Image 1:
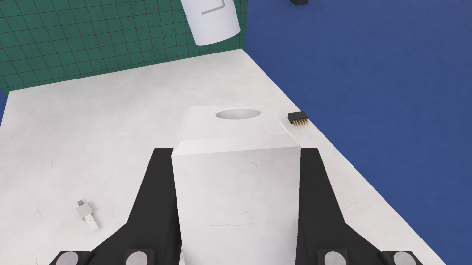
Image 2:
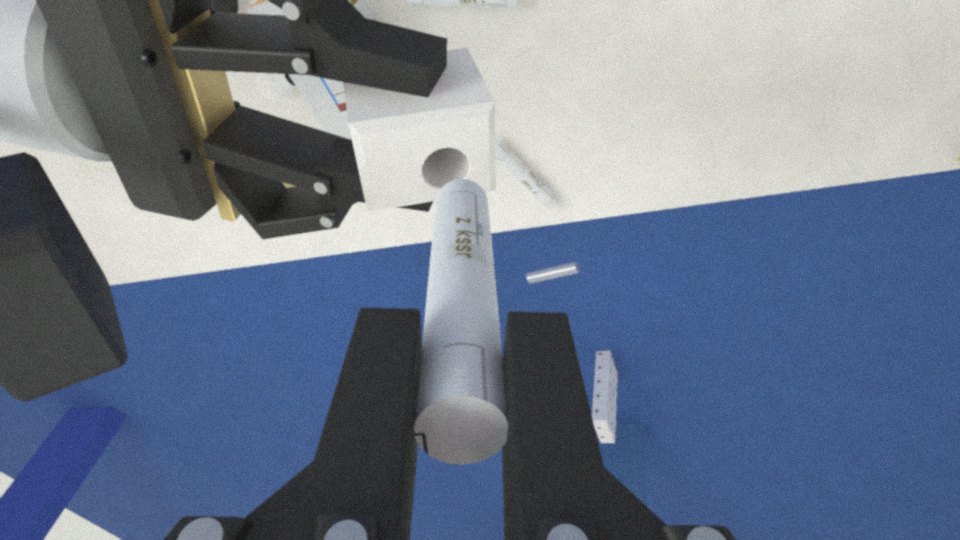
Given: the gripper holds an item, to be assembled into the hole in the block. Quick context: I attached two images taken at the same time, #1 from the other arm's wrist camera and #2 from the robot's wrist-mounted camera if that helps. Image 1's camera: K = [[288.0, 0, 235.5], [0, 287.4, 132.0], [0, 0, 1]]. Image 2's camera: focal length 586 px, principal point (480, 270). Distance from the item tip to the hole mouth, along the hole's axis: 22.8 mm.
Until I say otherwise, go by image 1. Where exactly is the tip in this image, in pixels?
(218, 36)

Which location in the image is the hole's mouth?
(237, 112)

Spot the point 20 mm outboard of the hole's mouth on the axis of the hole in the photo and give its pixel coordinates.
(235, 45)

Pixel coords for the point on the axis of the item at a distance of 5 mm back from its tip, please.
(212, 18)

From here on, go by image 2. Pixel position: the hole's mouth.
(446, 169)

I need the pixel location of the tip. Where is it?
(462, 203)

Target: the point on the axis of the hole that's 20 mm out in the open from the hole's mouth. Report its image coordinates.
(460, 211)

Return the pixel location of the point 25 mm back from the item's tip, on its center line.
(461, 250)

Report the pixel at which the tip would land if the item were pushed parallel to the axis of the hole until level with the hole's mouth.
(445, 155)

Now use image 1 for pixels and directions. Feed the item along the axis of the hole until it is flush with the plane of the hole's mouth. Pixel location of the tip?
(222, 113)

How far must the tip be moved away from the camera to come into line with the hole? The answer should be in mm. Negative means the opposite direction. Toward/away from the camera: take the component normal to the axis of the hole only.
0

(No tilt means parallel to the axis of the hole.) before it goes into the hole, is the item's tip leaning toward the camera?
no

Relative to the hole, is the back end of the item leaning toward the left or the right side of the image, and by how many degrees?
Toward the left side, 13 degrees

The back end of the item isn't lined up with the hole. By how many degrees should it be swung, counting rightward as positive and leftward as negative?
+13°

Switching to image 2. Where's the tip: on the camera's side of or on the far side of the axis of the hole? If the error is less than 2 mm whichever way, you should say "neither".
Camera's side

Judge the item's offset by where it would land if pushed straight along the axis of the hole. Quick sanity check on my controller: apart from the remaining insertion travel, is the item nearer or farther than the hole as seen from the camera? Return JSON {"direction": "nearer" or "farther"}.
{"direction": "nearer"}
